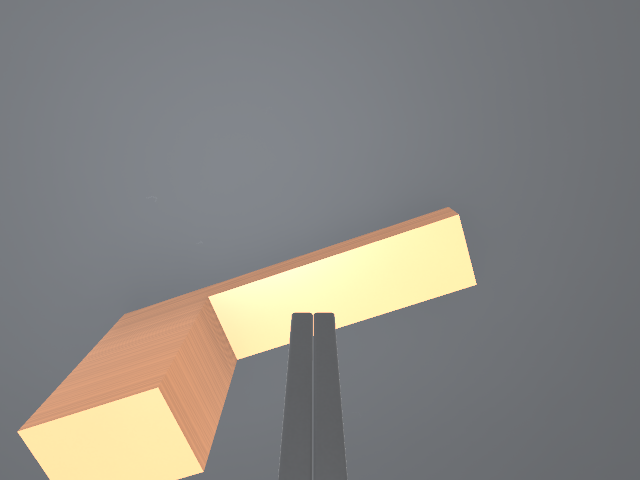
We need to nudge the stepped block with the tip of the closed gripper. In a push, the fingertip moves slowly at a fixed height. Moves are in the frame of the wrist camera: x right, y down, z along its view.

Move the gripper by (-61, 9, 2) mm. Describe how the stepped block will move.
It slides, and turns counterclockwise by about 10° (seen from above).

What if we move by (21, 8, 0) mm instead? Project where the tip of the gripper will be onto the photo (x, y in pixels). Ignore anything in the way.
(377, 355)
